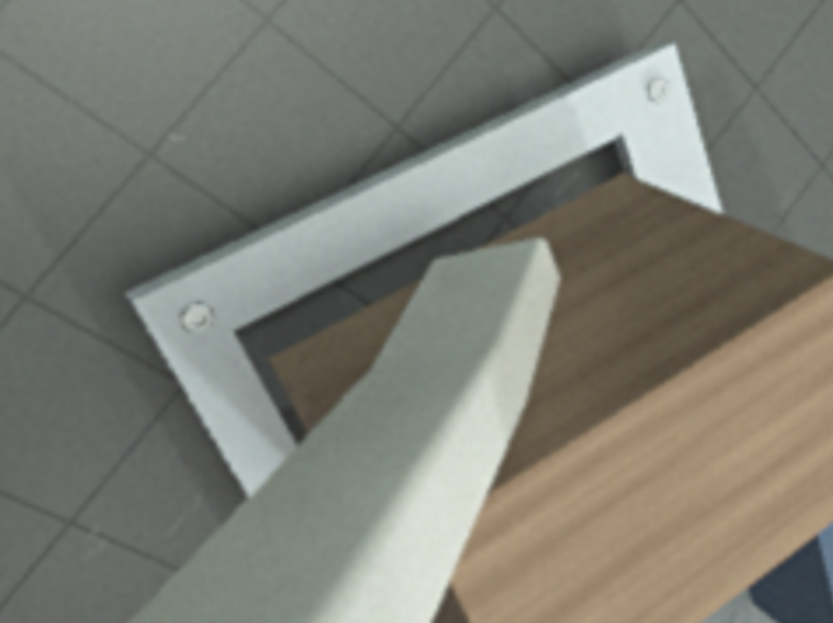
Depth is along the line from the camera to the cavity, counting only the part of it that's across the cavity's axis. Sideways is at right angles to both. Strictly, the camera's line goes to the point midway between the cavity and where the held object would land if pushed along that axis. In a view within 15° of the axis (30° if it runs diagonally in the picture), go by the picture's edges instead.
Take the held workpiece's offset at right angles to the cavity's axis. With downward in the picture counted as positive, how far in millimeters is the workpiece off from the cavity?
+1 mm
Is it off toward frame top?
No
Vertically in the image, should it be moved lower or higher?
Higher
